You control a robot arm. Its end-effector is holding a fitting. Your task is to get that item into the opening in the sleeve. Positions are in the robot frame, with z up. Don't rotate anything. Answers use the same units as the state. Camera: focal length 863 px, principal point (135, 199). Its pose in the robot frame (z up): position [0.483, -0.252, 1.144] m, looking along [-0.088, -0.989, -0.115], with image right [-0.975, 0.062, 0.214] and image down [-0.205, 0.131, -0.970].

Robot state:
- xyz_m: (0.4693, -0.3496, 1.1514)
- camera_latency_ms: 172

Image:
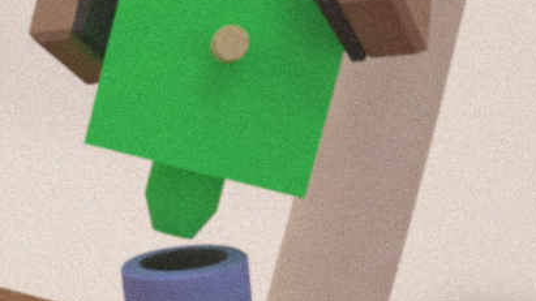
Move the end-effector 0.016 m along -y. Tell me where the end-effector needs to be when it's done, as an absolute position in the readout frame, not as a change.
(0.4693, -0.3656, 1.1514)
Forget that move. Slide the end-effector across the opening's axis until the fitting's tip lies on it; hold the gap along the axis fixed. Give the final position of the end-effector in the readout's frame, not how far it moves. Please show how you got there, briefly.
Now at (0.4693, -0.3496, 1.1514)
Move by (-0.0011, -0.0021, 0.0004)
x: 0.4693 - 0.0011 = 0.4682
y: -0.3496 - 0.0021 = -0.3517
z: 1.1514 + 0.0004 = 1.1518
=> (0.4682, -0.3517, 1.1518)
